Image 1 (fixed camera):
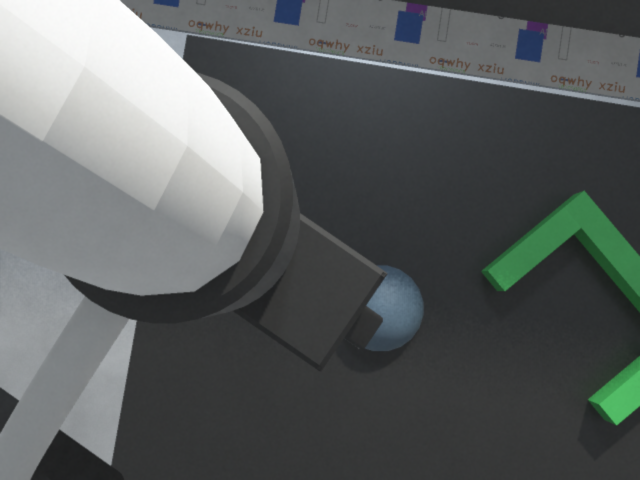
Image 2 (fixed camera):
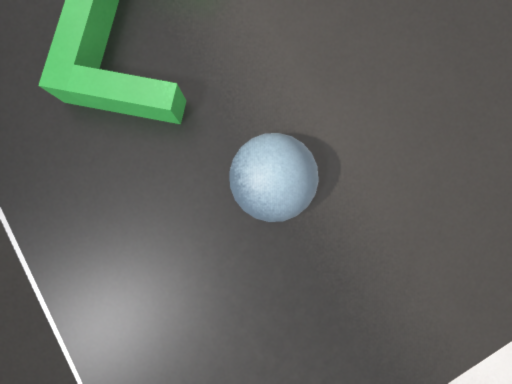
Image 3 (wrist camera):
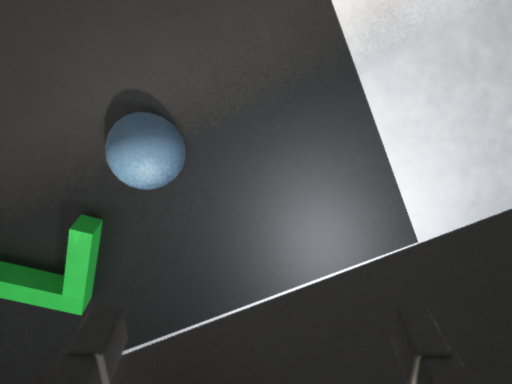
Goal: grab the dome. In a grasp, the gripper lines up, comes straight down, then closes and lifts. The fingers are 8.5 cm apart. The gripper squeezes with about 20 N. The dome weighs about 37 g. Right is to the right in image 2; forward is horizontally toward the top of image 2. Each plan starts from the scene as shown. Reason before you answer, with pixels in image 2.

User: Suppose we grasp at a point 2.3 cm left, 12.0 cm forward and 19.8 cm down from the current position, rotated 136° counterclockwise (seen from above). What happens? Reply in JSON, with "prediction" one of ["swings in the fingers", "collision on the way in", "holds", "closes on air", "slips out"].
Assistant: Open fingertips: (236, 174) and (314, 81)
Their height above the table: 1.1 cm
Way in: a finger hits the dome at (241, 178).
Answer: {"prediction": "collision on the way in"}

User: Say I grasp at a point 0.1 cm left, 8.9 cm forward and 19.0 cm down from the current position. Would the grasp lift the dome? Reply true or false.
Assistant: Open fingertips: (304, 107) and (320, 237)
Their height above the table: 1.9 cm
Way in: clear.
The fingers overlap it by 0.6 cm from their tips.
They meet a corner or a slope.
That's too steep for friction to hold.
Answer: false
